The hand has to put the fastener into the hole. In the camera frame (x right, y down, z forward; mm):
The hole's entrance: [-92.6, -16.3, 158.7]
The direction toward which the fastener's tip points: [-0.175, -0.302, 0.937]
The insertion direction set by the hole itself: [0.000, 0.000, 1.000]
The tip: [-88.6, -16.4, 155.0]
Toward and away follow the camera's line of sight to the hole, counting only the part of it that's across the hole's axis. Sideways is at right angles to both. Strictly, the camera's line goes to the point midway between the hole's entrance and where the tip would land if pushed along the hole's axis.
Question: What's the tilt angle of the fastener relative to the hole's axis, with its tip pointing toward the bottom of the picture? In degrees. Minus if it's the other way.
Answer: -15.5
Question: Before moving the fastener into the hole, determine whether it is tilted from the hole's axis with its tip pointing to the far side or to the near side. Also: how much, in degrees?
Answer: Far side, 13.5°
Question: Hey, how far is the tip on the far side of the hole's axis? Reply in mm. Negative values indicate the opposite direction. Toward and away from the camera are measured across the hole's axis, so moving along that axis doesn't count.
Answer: -3.9
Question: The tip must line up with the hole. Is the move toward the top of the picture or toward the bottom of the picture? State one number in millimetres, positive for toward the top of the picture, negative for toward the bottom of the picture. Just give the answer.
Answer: -0.8
